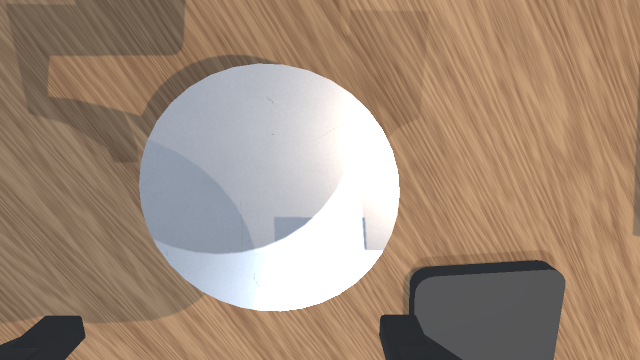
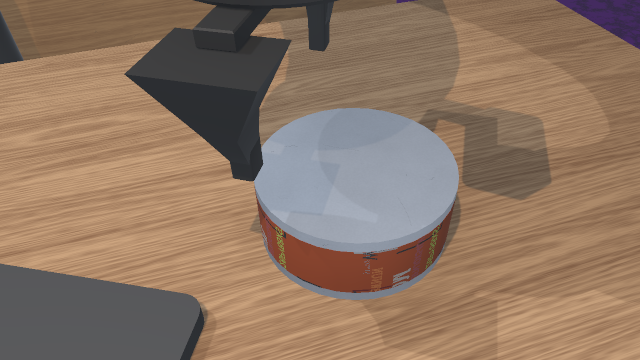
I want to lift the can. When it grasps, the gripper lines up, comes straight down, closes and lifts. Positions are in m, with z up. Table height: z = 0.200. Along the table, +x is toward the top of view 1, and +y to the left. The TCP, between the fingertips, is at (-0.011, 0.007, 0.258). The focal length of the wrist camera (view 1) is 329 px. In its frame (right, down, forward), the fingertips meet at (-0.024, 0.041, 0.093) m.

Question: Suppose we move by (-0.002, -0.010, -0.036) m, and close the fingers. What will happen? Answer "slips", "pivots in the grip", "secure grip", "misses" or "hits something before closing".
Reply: slips

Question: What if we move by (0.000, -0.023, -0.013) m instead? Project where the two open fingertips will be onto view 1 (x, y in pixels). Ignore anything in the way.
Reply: (186, 297) and (443, 297)

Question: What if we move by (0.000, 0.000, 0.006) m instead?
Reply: (70, 340) and (383, 339)

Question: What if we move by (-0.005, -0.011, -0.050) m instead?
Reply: (191, 254) and (382, 255)

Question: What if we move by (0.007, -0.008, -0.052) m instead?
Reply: (181, 229) and (374, 229)
